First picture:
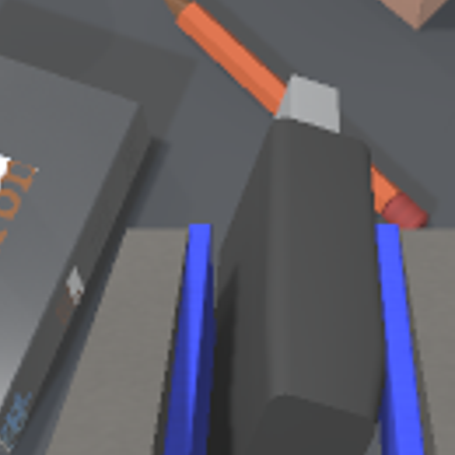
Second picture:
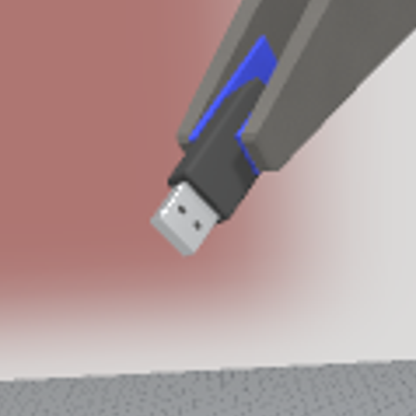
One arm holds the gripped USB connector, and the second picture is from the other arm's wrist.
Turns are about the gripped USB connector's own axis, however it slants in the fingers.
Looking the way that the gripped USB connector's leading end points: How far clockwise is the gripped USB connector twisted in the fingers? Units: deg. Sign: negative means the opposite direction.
+20
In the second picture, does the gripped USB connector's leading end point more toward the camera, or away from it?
Toward
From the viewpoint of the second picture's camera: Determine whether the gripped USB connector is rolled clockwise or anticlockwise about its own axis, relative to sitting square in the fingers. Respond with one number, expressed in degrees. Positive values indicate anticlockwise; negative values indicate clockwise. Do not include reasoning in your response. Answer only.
+20
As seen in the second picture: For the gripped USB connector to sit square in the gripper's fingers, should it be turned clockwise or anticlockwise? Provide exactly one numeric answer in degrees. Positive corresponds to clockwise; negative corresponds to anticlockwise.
+20
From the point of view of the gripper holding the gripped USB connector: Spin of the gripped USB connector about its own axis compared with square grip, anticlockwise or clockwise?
Clockwise
